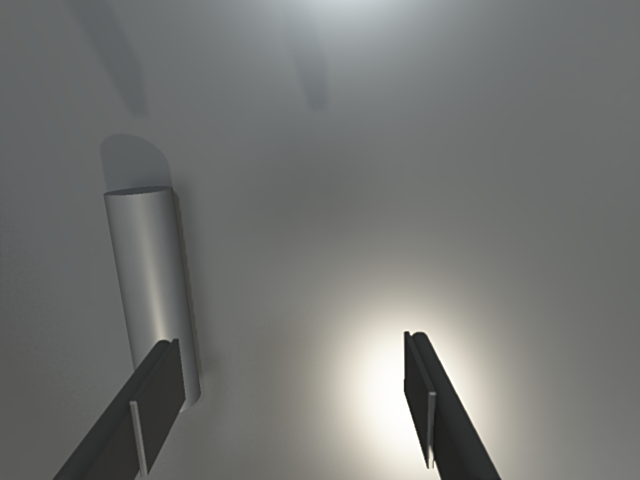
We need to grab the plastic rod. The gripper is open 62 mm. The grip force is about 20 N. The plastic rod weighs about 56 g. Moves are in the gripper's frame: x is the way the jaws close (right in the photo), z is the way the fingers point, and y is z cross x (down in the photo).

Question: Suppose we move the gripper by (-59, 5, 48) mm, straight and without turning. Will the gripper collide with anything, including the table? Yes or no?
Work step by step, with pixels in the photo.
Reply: Path of the gripper's tip: (292, 365) to (146, 318)
Height above the table: 93 mm to 45 mm
Nothing is in the way.
Answer: No
